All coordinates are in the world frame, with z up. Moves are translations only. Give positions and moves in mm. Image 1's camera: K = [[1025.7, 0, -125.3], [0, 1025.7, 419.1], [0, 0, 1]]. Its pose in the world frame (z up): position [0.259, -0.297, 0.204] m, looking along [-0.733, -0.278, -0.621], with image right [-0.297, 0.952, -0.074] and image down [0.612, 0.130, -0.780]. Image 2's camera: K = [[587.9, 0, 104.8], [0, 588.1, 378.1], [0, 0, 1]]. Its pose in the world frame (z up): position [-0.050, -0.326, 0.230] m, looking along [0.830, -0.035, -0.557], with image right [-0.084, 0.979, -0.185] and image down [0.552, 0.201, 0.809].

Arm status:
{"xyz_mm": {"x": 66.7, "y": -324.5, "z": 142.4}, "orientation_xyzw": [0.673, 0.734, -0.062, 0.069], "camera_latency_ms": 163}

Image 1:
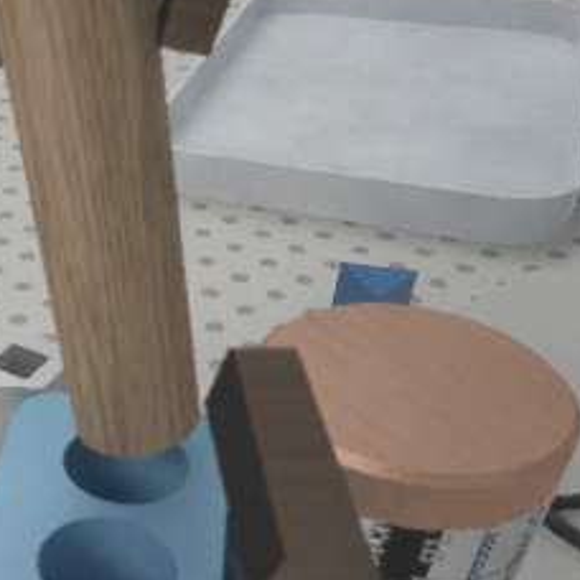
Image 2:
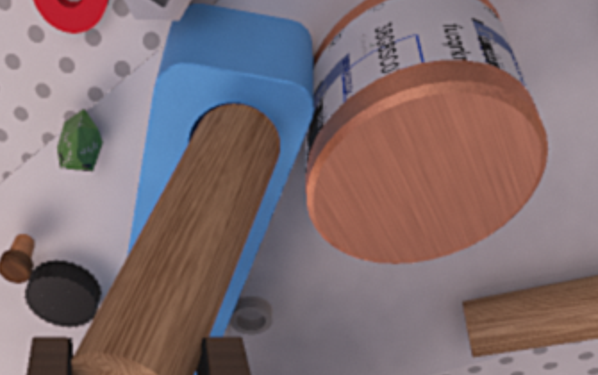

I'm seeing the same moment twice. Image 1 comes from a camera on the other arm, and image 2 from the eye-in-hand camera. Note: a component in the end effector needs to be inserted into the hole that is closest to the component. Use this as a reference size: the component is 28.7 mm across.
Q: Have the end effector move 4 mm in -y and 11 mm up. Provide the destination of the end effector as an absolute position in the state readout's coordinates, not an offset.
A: {"x": 66.7, "y": -328.5, "z": 153.4}
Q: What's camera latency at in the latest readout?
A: 163 ms
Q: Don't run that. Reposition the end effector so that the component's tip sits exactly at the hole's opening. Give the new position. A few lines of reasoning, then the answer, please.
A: Now at {"x": 66.7, "y": -324.5, "z": 142.4}
Move by {"x": 5.4, "y": -1.2, "z": -9.7}
x: 66.7 + 5.4 = 72.1
y: -324.5 - 1.2 = -325.7
z: 142.4 - 9.7 = 132.7
Answer: {"x": 72.1, "y": -325.7, "z": 132.7}
